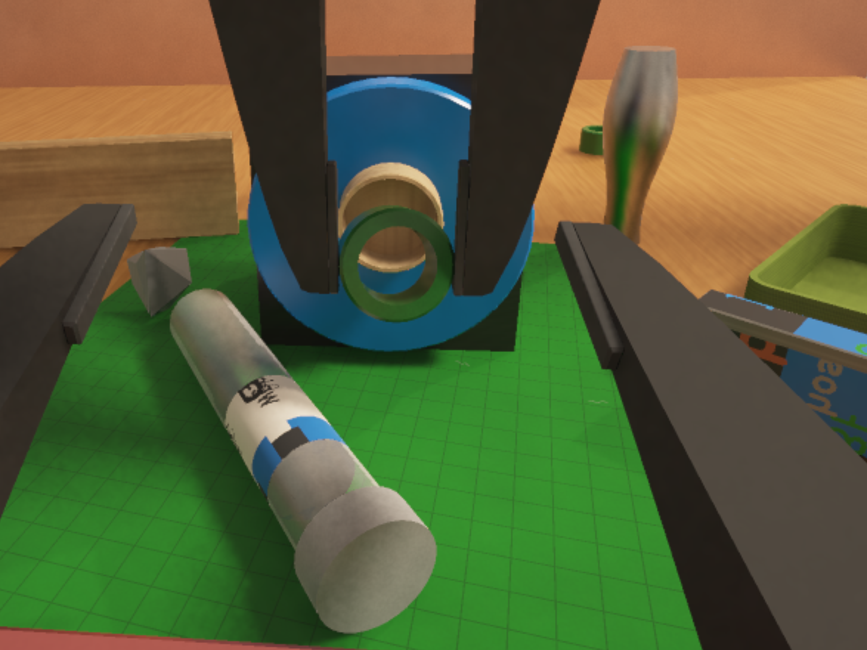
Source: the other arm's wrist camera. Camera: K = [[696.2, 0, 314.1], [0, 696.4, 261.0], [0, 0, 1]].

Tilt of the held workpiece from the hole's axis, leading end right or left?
Left
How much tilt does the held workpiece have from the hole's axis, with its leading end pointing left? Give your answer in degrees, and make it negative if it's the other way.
7
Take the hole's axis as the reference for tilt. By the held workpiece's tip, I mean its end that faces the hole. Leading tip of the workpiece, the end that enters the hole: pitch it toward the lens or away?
Toward the lens
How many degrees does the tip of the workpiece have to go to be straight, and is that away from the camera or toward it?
17°, toward the camera
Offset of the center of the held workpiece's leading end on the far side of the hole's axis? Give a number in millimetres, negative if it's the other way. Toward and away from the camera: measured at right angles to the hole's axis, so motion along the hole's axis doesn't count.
-4
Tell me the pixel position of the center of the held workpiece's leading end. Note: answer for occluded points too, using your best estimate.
(389, 258)
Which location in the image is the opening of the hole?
(389, 224)
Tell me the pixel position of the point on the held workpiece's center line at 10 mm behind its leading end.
(394, 262)
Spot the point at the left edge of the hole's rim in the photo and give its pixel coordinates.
(342, 224)
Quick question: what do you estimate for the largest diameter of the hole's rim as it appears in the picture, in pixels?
96
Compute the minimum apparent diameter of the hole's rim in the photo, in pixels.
89
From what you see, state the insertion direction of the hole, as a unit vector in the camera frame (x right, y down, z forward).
[0.10, -0.40, 0.91]
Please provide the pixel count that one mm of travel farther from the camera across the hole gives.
3.0
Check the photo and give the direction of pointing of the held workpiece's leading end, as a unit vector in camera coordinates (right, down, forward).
[-0.02, -0.12, 0.99]
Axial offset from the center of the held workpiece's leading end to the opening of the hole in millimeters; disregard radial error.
35 mm
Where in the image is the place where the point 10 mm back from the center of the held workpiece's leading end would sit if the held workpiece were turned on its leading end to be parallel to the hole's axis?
(389, 273)
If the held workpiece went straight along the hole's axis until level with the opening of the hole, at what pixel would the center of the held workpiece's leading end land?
(389, 214)
